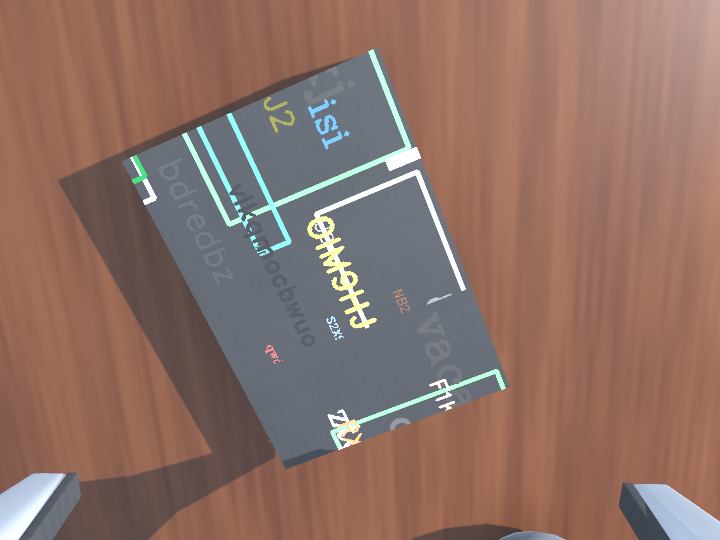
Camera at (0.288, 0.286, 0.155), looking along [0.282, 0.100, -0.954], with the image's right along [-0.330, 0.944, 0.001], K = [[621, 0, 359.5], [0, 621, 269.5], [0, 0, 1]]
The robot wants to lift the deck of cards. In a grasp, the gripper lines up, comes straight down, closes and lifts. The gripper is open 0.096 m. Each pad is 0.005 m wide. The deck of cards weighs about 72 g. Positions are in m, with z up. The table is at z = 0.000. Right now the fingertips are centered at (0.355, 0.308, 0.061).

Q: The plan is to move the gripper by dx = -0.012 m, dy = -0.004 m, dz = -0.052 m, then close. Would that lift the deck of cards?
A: Yes

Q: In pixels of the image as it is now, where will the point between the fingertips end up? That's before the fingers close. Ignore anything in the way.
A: (355, 315)

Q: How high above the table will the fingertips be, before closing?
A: 0.009 m
